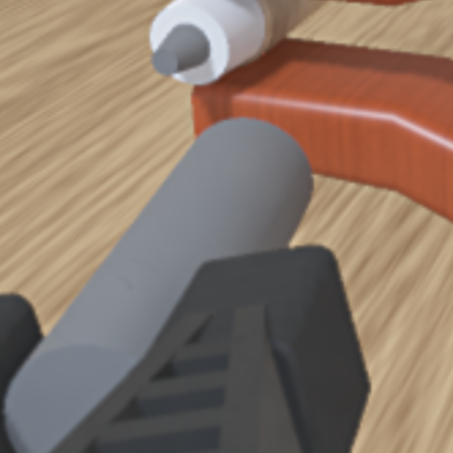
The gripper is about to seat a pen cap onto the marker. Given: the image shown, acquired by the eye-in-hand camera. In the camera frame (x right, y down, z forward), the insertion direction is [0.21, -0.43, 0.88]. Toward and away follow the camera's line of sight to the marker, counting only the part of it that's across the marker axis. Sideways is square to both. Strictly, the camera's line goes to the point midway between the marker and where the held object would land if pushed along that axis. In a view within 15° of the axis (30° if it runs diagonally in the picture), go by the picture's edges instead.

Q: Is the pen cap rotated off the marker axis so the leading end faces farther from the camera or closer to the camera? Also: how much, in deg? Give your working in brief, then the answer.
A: If it were straight, the pen cap would be seen about 34° from end-on
It's seen about 25° from end-on
Its back end leans 34 - 25 = 9° closer to the camera, so its leading end points farther from the camera
Final answer: farther, 9°
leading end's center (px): (249, 178)
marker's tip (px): (164, 62)
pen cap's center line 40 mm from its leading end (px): (134, 363)
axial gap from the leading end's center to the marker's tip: 1.3 mm
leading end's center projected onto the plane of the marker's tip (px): (255, 173)
